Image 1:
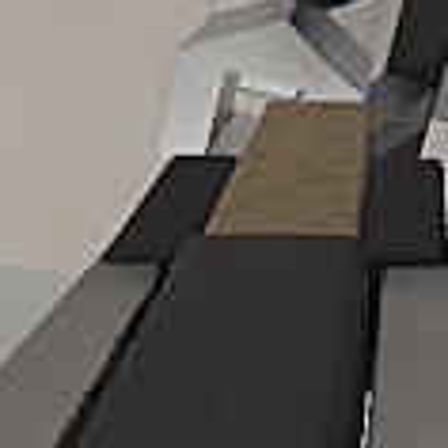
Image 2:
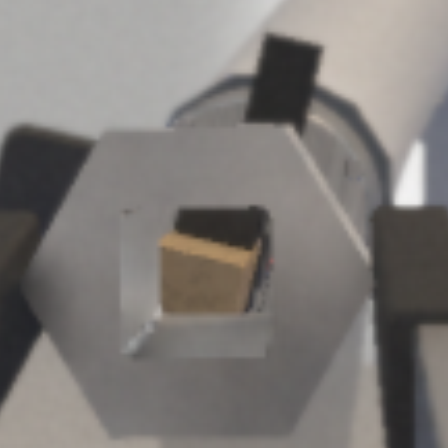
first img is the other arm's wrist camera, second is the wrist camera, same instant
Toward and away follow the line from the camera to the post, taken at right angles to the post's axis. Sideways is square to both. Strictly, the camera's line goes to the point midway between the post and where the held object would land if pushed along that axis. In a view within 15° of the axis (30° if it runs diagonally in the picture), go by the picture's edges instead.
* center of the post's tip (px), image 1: [320, 153]
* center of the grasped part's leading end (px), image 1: [260, 125]
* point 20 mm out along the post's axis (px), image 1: [331, 111]
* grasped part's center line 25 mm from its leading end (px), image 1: [278, 85]
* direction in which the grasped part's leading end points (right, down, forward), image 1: [0.00, 0.21, -0.98]
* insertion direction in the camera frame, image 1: [0.00, 0.21, -0.98]
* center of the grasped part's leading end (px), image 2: [221, 252]
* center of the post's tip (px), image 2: [185, 302]
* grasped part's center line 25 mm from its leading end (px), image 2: [199, 279]
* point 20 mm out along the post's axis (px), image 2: [167, 326]
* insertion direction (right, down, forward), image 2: [0.04, 0.00, 1.00]
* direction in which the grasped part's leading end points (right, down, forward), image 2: [0.04, 0.00, 1.00]
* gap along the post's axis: 29.7 mm
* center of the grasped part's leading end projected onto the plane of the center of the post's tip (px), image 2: [239, 230]
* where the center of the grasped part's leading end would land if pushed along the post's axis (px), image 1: [229, 189]
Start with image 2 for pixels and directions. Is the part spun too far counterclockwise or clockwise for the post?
Counterclockwise
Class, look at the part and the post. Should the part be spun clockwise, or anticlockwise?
clockwise
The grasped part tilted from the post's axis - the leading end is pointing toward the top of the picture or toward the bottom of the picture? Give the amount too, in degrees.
0.0°
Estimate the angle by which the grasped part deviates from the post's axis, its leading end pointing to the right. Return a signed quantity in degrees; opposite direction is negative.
0.0
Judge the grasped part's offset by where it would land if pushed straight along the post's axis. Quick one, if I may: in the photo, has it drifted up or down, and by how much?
Up, 9.4 mm
